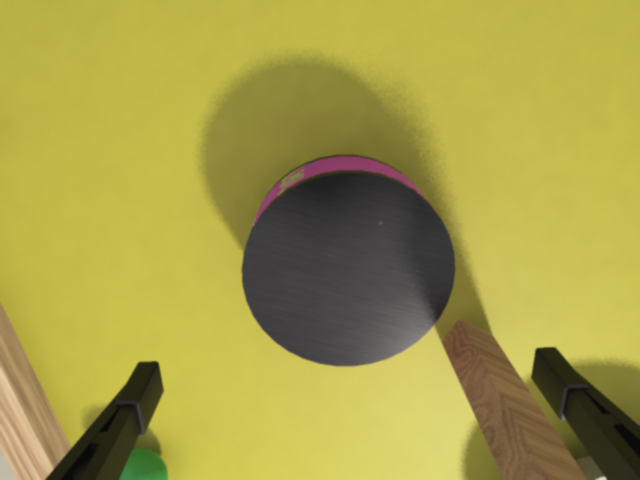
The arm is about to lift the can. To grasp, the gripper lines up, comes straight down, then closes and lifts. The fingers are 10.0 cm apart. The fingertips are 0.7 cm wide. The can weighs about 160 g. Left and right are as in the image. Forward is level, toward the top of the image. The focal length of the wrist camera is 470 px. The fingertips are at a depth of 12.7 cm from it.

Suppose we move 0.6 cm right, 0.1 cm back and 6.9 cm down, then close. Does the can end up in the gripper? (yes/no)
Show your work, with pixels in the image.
Open fingertips: (228, 270) and (473, 262)
Their height above the table: 2.9 cm
Way in: clear.
The fingers overlap it by 0.6 cm from their tips.
Width at the pads: 8.4 cm
Once gripped, the pads press on it head-on.
Weight: about 160 g
Center of mass: (345, 259), 0.2 cm horizontally from the middle of where it's gripped
The pads can hold that.
Answer: yes

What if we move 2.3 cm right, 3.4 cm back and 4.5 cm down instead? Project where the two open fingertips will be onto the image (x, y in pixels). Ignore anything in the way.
(266, 374) and (526, 365)

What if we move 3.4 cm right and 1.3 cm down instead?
(292, 346) and (627, 334)

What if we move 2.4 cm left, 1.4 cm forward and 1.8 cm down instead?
(91, 300) and (432, 288)

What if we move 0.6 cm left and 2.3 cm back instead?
(151, 443) and (499, 431)

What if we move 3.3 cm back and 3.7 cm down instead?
(202, 387) and (474, 377)

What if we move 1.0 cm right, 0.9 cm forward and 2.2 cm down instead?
(213, 307) and (539, 296)

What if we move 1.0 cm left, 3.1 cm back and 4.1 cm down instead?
(178, 376) and (445, 367)
